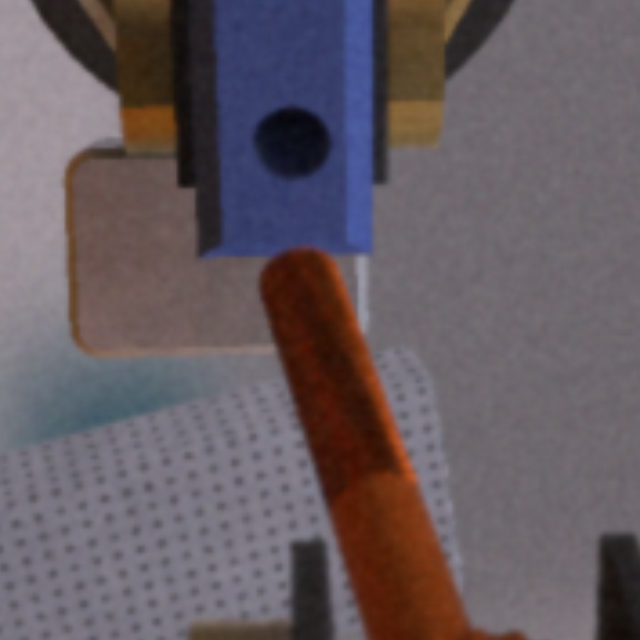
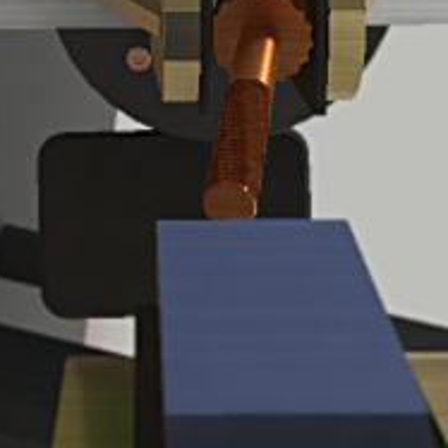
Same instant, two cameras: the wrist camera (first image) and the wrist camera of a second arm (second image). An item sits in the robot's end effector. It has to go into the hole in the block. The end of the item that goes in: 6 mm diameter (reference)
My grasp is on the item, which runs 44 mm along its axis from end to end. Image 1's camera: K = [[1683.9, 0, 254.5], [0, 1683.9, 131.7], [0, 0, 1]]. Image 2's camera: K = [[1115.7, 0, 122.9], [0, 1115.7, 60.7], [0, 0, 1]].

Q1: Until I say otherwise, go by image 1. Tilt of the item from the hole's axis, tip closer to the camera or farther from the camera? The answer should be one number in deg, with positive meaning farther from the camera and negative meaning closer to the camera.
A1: -13.2

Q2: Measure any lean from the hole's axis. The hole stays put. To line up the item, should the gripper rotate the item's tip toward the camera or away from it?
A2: Rotate the tip 13.2° away from the camera.
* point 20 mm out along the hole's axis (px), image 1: [297, 243]
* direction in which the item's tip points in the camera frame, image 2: [-0.19, 0.49, -0.85]
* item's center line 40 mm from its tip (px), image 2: [261, 32]
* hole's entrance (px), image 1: [291, 143]
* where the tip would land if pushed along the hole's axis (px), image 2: [253, 328]
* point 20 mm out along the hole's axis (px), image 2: [234, 229]
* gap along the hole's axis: 25 mm
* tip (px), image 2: [229, 206]
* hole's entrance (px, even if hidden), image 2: [254, 331]
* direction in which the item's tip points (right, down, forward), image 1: [-0.19, -0.55, 0.81]
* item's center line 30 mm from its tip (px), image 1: [408, 603]

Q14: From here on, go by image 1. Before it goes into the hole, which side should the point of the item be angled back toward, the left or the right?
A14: It should be angled back toward the right.
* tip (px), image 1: [297, 277]
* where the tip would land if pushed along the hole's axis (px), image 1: [290, 146]

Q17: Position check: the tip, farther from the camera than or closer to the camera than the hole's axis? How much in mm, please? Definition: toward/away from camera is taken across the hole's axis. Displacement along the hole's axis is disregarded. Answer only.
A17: 0 mm

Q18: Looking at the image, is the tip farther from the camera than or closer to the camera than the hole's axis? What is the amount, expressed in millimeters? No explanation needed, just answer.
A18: 0 mm

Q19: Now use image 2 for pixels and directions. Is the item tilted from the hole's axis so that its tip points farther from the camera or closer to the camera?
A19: farther
